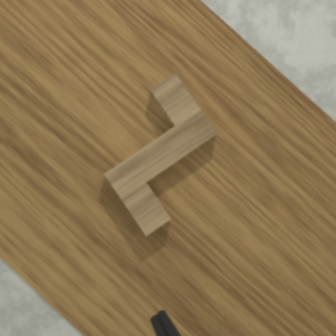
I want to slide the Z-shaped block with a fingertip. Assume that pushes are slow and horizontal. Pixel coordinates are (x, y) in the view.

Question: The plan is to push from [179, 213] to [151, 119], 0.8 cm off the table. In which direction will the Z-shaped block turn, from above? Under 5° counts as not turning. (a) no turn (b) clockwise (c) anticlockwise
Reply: a
